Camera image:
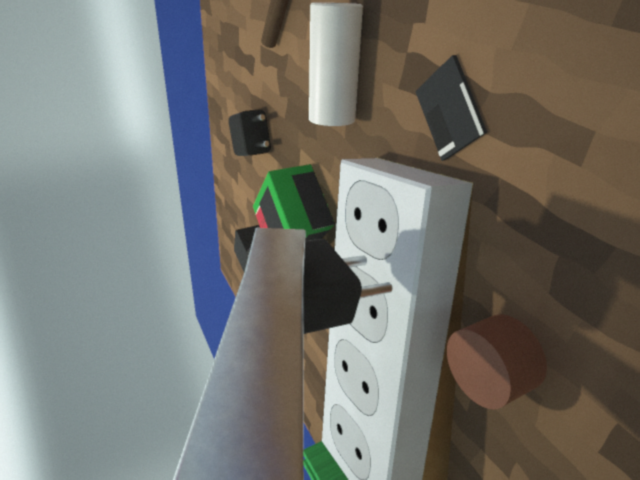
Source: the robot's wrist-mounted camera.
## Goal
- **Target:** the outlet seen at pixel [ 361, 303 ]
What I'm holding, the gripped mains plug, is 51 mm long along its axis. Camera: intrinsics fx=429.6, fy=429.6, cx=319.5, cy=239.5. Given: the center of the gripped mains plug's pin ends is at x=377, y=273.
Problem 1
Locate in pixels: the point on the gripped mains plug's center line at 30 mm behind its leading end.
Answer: x=312, y=283
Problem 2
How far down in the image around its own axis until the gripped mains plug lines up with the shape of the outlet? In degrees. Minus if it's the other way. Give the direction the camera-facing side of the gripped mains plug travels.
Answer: -14
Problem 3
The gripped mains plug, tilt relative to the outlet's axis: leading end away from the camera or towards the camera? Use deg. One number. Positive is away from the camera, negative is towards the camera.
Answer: 0
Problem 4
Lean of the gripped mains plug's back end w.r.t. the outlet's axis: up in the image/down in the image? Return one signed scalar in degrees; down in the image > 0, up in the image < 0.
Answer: -1
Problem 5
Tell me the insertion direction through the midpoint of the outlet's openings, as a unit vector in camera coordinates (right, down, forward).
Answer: [0.88, -0.12, 0.47]
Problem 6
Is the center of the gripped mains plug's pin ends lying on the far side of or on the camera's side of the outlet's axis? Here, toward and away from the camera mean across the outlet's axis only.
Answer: camera's side
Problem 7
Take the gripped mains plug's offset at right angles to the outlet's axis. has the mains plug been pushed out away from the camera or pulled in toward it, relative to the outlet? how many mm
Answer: pulled in toward the camera, 30.0 mm
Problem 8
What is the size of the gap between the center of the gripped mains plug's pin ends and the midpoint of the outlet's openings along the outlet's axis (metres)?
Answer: 0.0084 m
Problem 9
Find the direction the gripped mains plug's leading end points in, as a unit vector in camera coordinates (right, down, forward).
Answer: [0.88, -0.10, 0.46]
